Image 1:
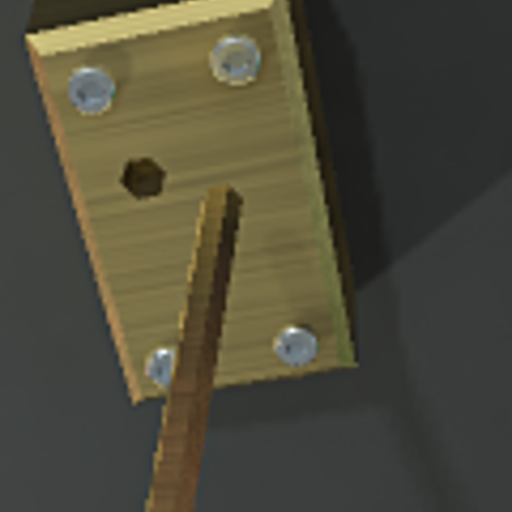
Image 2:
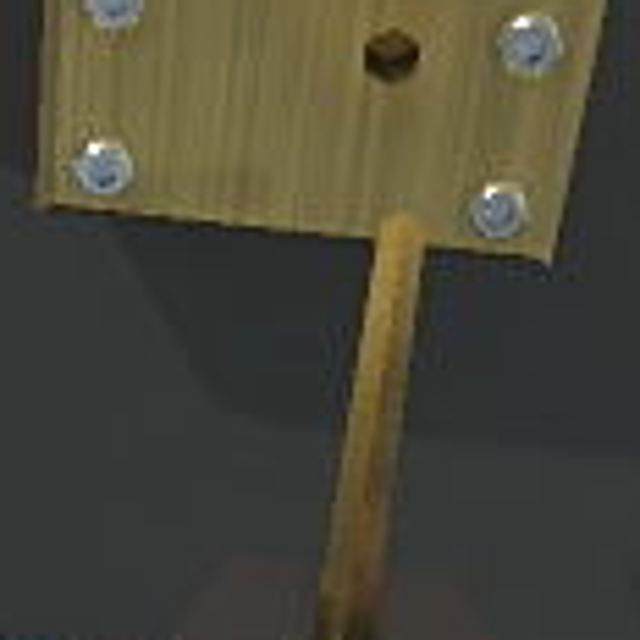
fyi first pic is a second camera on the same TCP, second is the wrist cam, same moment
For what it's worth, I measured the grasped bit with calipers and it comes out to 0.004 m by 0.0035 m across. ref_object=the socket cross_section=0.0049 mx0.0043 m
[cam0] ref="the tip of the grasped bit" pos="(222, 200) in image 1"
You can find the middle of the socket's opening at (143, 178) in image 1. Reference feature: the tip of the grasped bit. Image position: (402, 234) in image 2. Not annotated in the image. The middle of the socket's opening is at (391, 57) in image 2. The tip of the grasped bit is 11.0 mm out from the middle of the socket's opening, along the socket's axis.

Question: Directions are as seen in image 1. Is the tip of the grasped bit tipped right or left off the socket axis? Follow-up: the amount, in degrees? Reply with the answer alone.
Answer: right, 2°
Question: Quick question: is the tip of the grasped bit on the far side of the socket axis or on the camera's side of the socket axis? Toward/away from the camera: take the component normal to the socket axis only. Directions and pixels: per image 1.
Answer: camera's side
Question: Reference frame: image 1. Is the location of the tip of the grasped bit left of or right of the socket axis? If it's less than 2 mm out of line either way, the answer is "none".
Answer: right
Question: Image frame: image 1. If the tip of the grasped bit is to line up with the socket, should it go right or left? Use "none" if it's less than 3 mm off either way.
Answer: left
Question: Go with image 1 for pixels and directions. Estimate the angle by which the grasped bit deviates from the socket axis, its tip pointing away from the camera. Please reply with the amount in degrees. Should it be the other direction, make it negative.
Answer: -6
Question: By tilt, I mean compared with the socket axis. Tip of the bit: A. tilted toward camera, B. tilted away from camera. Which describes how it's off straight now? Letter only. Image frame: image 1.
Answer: A
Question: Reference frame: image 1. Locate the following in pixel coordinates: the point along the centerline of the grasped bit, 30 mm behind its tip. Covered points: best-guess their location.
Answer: (186, 413)
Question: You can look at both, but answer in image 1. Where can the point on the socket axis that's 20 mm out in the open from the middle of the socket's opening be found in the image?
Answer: (125, 286)
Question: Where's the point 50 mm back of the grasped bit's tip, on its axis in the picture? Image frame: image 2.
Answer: (351, 579)
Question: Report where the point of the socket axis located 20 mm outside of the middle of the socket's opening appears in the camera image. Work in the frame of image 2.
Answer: (395, 179)
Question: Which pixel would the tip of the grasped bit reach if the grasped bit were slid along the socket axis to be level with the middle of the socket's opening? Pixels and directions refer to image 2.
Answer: (399, 167)
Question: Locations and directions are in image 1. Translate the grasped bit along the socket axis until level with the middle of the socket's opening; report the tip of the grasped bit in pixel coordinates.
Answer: (228, 143)
